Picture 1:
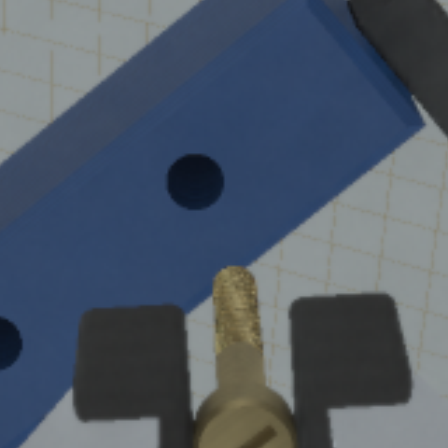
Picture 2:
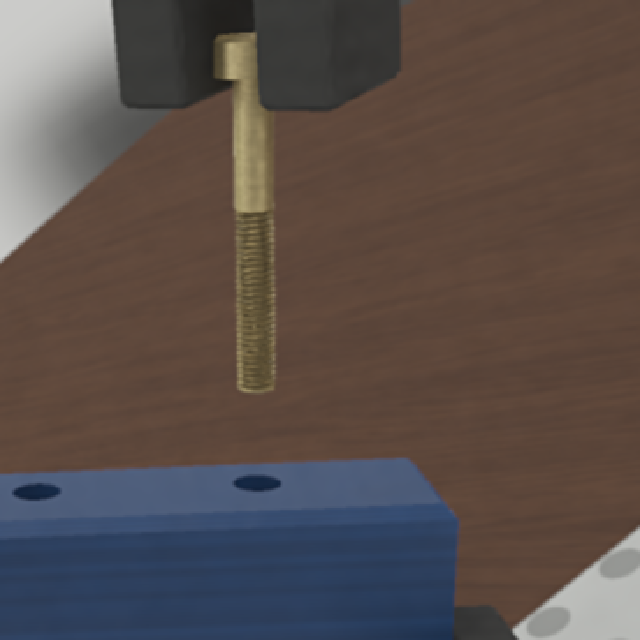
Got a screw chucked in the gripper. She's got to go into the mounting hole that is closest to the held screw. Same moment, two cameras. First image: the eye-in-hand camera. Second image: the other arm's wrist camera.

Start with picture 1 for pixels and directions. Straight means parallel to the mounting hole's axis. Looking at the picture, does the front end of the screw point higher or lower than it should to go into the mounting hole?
higher
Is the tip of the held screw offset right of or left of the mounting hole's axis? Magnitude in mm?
right, 3 mm
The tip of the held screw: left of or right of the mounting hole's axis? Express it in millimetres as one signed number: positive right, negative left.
+3
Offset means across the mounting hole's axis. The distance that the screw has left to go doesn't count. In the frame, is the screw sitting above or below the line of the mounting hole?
Below
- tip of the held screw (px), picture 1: [234, 285]
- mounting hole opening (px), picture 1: [195, 182]
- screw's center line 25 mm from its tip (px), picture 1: [244, 436]
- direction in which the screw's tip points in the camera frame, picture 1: [0.02, -0.20, 0.98]
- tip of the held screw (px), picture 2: [256, 387]
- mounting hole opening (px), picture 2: [257, 483]
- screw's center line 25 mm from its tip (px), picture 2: [252, 61]
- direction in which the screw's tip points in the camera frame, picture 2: [0.06, 0.94, 0.33]
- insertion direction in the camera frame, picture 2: [0.03, 0.95, 0.30]
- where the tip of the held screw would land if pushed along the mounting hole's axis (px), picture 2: [255, 505]
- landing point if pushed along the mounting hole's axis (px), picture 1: [232, 244]
